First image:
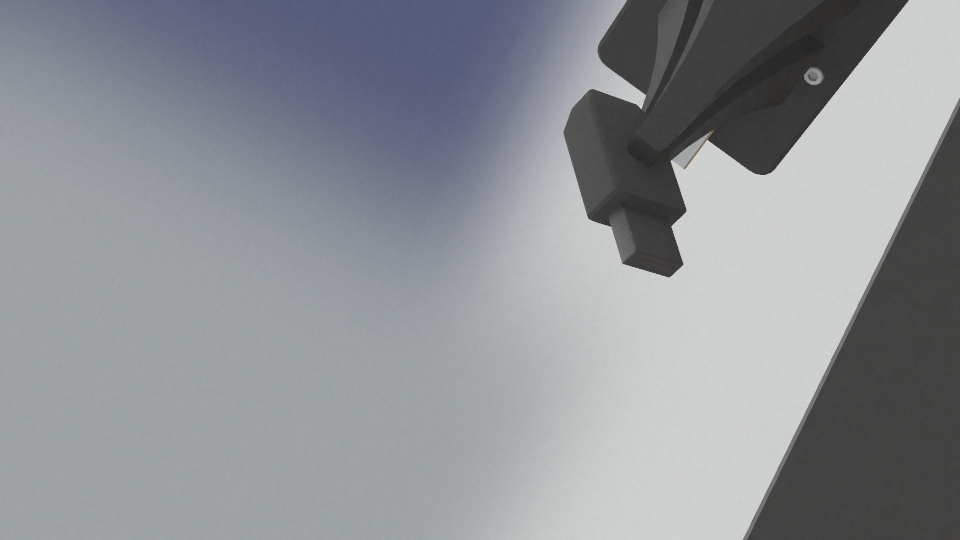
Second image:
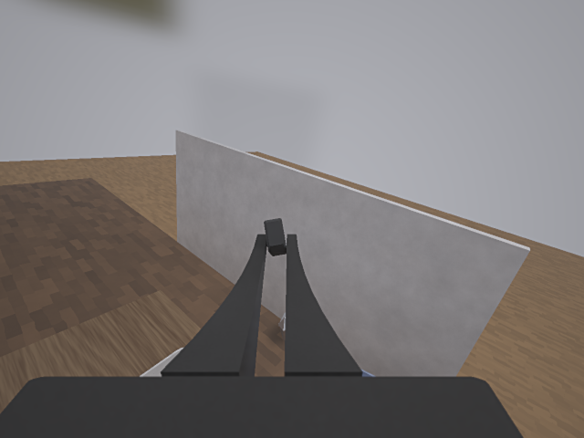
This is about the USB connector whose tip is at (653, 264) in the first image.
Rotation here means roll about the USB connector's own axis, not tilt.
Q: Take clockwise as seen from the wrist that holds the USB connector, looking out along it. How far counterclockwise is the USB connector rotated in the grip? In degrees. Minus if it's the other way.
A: 10
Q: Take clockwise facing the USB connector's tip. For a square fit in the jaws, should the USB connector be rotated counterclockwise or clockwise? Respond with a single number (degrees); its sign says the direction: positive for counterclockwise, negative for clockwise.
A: 10
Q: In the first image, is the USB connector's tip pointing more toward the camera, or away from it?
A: toward
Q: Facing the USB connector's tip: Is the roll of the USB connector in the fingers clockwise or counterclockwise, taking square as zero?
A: clockwise
